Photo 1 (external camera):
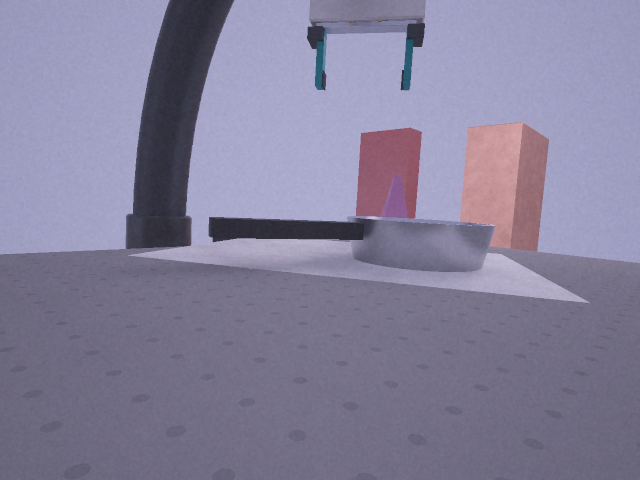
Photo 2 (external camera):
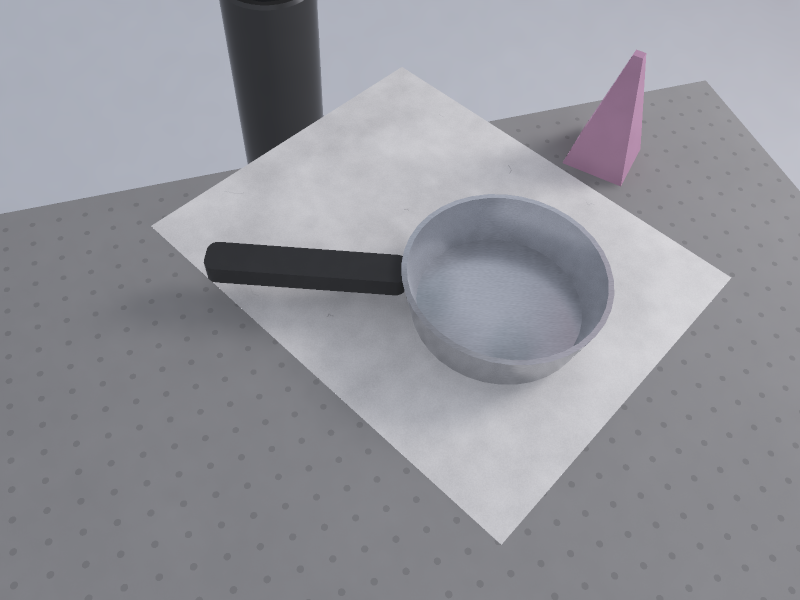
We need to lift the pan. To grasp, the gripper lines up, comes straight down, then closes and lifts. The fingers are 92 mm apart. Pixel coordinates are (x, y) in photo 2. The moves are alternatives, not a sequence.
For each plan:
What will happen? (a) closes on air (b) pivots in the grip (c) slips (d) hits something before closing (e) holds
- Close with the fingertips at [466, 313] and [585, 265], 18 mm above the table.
d
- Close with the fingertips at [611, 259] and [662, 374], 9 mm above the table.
a
